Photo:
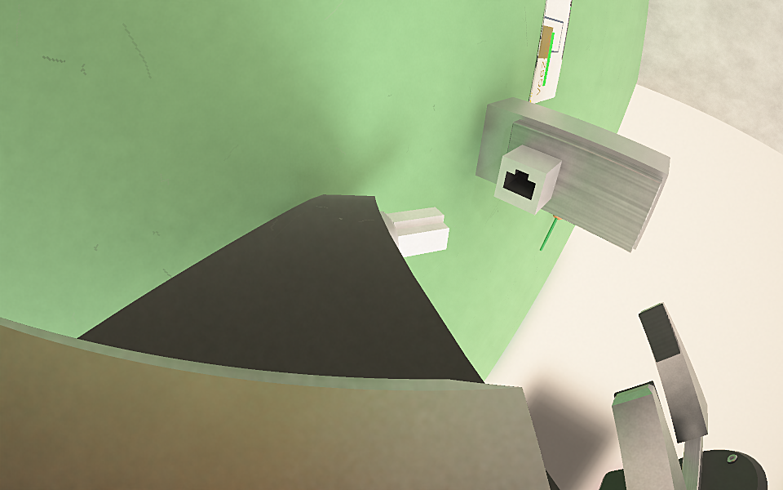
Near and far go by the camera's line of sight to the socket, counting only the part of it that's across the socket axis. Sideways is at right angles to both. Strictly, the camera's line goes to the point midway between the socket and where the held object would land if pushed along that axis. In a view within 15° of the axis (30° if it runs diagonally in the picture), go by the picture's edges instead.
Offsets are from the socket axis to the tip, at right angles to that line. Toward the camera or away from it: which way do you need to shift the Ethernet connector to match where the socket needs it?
Toward
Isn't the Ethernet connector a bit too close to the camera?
No
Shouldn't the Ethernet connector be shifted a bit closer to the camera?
Yes
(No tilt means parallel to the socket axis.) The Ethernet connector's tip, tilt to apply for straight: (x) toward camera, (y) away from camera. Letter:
y
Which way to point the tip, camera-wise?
Away from the camera.
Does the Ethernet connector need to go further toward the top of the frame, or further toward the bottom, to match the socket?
Further toward the bottom
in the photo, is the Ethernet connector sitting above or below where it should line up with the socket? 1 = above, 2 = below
1
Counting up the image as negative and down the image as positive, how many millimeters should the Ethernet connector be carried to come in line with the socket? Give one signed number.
+4 mm
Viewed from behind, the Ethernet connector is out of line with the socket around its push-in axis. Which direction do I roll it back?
Clockwise
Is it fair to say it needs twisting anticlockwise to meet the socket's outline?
No
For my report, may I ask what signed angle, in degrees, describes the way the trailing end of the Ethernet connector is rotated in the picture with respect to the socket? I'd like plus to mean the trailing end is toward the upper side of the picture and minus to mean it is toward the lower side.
+23°
